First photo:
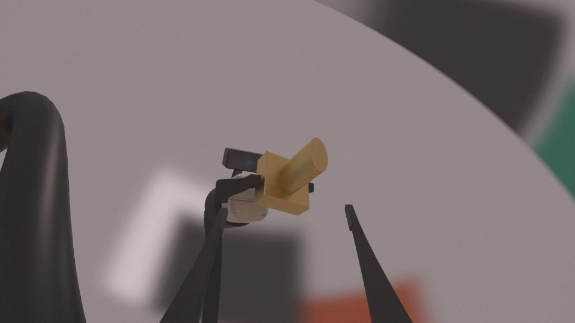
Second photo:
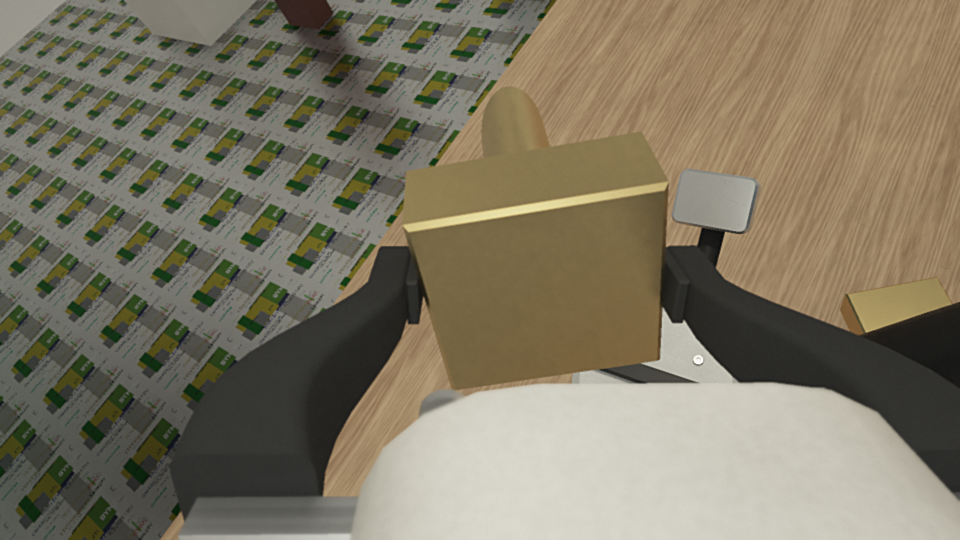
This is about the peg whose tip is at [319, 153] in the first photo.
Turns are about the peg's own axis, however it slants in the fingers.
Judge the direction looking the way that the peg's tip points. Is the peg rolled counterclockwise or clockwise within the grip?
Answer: counterclockwise
